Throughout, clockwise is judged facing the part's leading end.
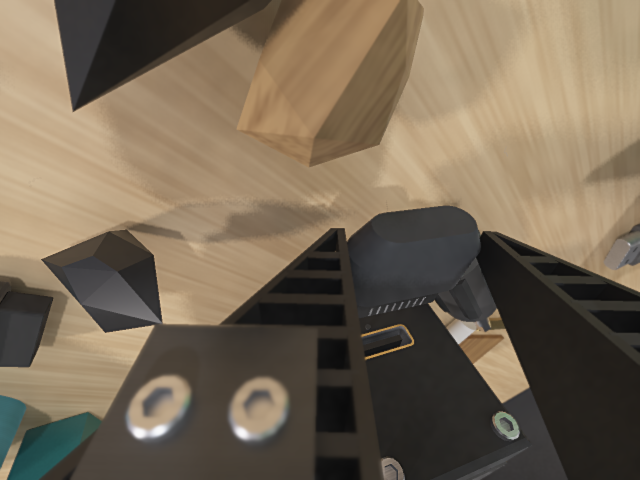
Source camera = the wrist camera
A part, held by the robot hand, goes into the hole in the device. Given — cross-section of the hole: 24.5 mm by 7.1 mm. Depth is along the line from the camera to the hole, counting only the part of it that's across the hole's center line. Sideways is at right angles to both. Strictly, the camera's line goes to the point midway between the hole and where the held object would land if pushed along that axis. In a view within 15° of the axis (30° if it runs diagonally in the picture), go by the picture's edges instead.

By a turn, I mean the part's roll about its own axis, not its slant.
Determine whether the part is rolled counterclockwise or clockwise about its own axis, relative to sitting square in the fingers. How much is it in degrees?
16.8° clockwise

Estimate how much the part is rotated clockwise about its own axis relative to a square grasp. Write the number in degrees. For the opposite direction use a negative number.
16.8
